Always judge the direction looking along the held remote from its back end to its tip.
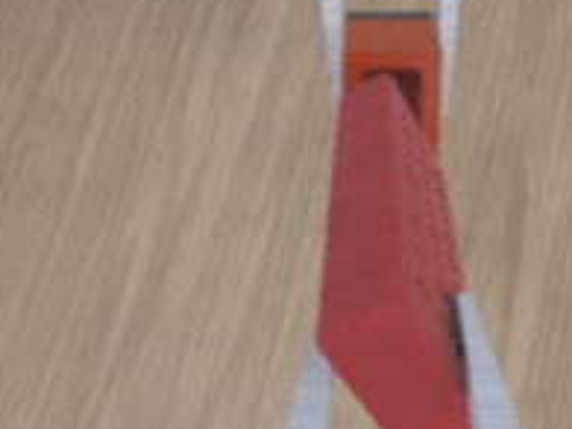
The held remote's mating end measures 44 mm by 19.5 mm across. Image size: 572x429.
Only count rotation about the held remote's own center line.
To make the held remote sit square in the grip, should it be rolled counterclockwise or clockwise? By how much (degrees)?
28 degrees clockwise
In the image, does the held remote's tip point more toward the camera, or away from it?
Away
